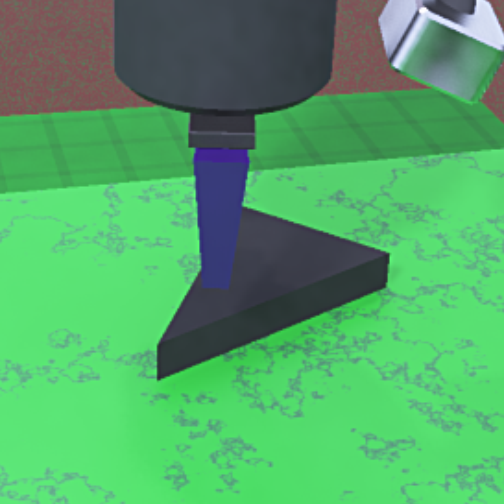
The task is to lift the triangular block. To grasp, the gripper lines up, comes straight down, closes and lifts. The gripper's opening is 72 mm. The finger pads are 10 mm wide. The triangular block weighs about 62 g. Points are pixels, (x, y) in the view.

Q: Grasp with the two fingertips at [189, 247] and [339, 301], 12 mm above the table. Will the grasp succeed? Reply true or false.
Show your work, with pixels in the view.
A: Way in: clear.
The fingers overlap it by 5 mm from their tips.
Width at the pads: 51 mm
Once gripped, the pads press on it about 20° from head-on.
Weight: about 62 g
Center of mass: [264, 280], 1 mm horizontally from the middle of where it's gripped
The pads can hold that.
Answer: true
